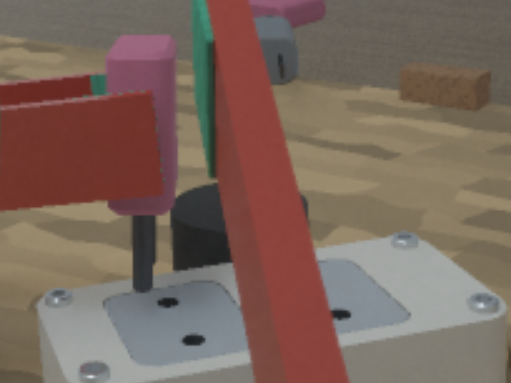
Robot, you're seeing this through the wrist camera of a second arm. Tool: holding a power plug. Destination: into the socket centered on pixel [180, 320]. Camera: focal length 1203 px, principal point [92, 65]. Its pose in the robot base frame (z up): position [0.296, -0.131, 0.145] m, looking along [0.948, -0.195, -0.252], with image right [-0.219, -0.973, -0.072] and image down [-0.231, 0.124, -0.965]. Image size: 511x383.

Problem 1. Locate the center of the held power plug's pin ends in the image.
[145, 276]

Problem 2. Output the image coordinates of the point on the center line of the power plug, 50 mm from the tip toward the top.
[142, 60]

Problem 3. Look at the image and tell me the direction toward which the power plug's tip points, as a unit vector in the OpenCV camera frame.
[0.02, 0.99, 0.14]

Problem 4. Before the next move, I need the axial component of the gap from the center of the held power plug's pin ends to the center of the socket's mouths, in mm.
4.2 mm

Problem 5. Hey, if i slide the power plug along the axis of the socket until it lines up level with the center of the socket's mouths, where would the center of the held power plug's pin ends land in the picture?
[146, 293]

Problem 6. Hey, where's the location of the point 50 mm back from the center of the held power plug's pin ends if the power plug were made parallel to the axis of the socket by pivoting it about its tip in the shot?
[131, 65]

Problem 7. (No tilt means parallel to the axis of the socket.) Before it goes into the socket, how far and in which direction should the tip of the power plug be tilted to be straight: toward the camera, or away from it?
6.4° away from the camera

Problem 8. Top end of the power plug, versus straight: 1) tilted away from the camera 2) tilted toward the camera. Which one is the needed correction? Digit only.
2

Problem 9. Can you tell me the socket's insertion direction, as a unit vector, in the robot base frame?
[0.00, 0.00, -1.00]

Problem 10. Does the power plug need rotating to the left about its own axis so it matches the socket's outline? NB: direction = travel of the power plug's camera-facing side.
No

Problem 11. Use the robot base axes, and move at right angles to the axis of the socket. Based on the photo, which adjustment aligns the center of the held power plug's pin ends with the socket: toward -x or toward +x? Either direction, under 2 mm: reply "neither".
-x

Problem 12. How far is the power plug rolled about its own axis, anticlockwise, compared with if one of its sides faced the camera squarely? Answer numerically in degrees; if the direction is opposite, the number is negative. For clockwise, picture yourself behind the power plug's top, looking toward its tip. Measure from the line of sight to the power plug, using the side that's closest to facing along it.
-3.6

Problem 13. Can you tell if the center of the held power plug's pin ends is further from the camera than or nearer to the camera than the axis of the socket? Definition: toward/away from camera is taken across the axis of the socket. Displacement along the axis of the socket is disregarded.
Further

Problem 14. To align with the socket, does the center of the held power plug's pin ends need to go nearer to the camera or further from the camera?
Nearer

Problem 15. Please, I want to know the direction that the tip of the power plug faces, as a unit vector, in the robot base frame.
[-0.10, 0.08, -0.99]

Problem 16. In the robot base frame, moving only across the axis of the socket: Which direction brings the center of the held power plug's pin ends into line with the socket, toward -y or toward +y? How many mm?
-y, 3.5 mm

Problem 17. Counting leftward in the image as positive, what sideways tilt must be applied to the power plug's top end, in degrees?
3.0°

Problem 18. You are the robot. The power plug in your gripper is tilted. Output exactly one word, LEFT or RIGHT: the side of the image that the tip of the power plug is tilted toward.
LEFT

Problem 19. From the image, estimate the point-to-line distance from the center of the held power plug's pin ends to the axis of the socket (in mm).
16.2 mm
